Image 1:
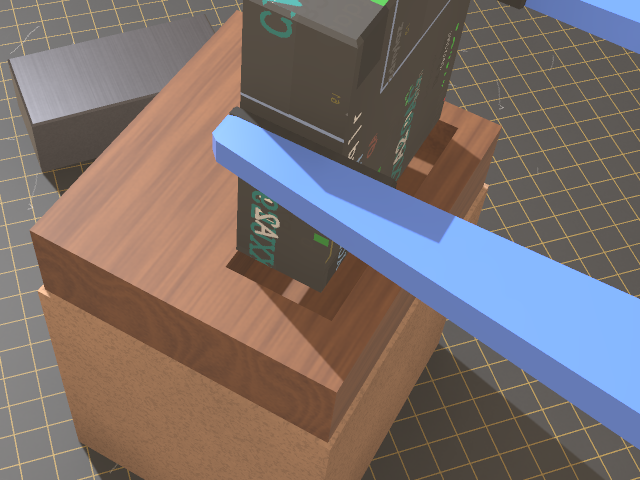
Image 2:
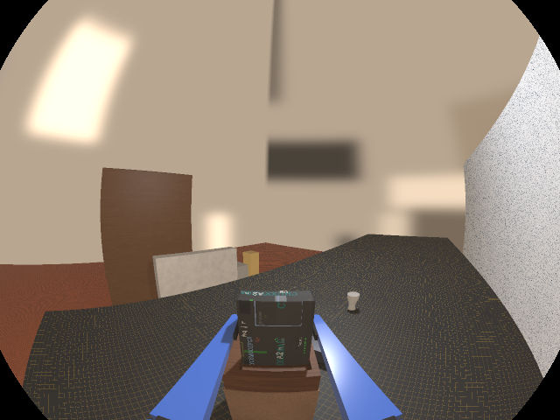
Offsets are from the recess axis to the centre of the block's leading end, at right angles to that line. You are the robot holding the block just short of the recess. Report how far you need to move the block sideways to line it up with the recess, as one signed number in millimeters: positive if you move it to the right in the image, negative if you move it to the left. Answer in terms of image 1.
+1.3 mm
